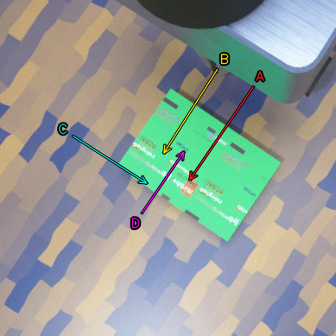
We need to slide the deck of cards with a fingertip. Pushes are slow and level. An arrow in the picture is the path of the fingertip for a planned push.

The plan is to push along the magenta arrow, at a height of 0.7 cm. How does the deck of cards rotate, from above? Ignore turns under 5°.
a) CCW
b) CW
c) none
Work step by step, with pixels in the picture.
The push goes from [141, 213] to [183, 152].
In the picture, it goes mostly up.
The center of mass is at [199, 166].
The push's line passes left of the center of mass.
Pushing up, left of the center of mass, turns it clockwise.
Answer: b
